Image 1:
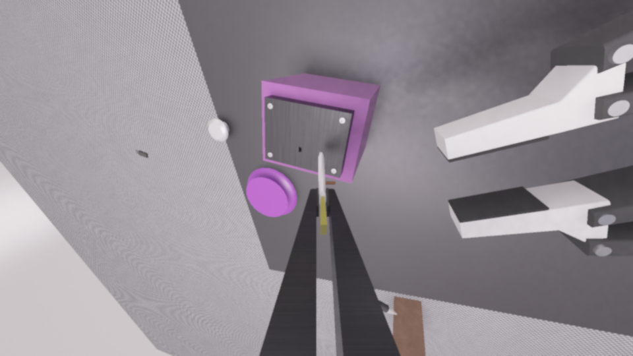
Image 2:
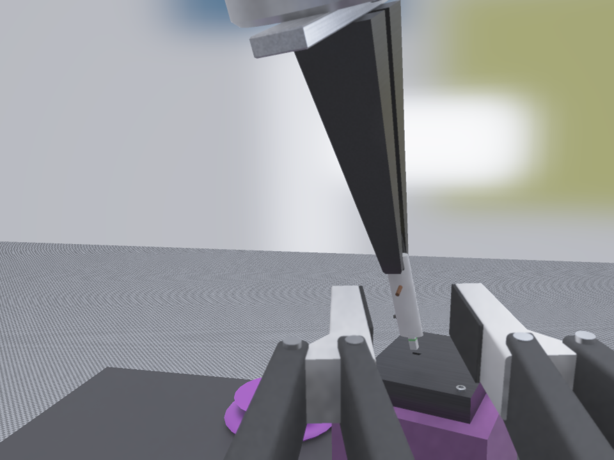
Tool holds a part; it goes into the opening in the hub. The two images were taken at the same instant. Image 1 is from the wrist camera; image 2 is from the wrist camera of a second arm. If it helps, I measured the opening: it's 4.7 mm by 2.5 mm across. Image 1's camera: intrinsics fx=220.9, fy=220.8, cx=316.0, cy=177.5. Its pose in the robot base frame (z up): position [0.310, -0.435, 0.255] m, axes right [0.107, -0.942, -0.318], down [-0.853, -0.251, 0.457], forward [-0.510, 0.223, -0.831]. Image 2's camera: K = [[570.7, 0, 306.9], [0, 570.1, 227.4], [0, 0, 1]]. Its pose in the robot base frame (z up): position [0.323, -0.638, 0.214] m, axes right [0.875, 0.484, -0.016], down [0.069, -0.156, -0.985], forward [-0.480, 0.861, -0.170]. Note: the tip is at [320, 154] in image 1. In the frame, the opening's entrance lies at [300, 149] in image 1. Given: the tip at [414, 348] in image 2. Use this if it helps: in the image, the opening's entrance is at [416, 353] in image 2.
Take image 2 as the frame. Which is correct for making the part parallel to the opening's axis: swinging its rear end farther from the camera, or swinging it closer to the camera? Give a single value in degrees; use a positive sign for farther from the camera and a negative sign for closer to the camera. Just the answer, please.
17

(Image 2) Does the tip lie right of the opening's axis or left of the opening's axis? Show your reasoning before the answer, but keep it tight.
Tip at [414, 348], opening at [416, 353]
Gap along the axis ≈ 10.9 mm
Pushed straight in, it lands at [413, 371]
Its miss has a component of 2.5 px left
Scale that way ≈ 2.13 px/mm
Offset = 2.5 / 2.13 = 1.2 mm
So: left

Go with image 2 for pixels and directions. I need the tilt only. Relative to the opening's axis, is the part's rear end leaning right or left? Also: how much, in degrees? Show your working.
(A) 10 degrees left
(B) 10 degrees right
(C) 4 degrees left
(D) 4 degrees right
Tip at [414, 348]
30 mm back along its center line: [403, 293]
If it were straight, that would be at [415, 285]
The difference has a component of 11.4 px left
At about 2.3 px/mm, that's 11.4 / 2.3 = 5.0 mm
Its rear end leans asin(5.0 / 30) = 10° that way, so its tip points right
So: A

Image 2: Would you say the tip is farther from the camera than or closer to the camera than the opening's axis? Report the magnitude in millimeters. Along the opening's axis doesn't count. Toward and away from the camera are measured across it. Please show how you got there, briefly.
Image 2: tip at [414, 348], opening at [416, 353]
Image 1: tip at [320, 154], opening at [300, 149]
Let g be the gap along the axis, d the offset away from image 2's camera, and s the offset to the right in image 2
s ≈ -1.2 mm
In image 2 it looks 2.3 mm out along the axis: 0.93 g + 0.37 d = 2.3
In image 1 it looks 12.5 mm across the axis (down is positive): -0.55 d - 0.83 s = 12.5
Solving: g = 10.8 mm, d = -20.9 mm
So: 20.9 mm closer
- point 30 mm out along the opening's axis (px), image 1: [283, 165]
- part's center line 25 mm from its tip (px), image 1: [321, 173]
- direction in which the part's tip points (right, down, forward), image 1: [0.00, -0.57, 0.82]
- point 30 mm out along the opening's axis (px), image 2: [417, 295]
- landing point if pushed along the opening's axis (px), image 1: [325, 149]
